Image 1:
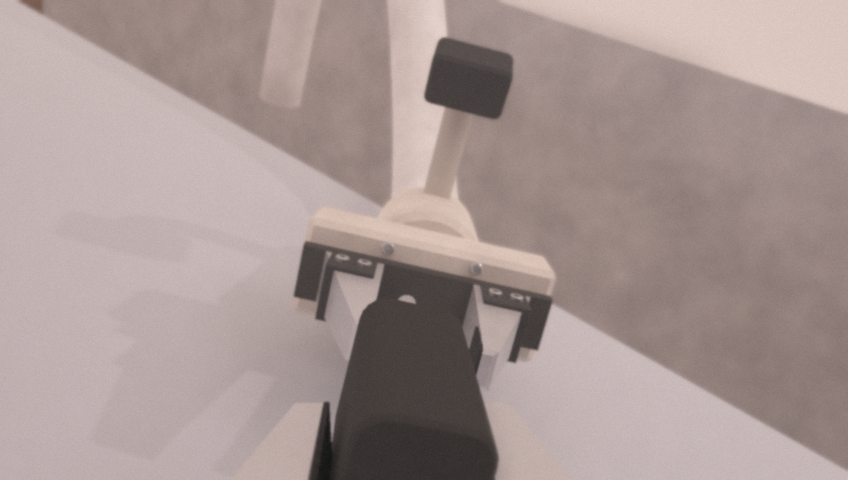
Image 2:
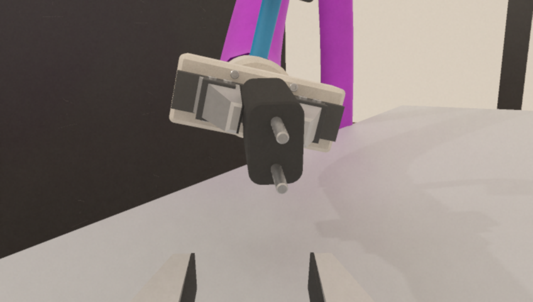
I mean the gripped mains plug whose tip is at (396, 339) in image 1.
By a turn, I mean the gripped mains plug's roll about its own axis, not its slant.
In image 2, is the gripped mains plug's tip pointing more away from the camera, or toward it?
toward
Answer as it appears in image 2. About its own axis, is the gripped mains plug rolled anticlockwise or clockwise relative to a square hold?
anticlockwise
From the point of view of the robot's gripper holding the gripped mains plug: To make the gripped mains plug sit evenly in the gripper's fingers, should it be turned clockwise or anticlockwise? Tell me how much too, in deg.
14° anticlockwise
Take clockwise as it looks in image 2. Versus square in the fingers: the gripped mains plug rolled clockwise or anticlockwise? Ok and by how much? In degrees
14° anticlockwise
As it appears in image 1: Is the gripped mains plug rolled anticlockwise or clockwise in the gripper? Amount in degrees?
14° clockwise
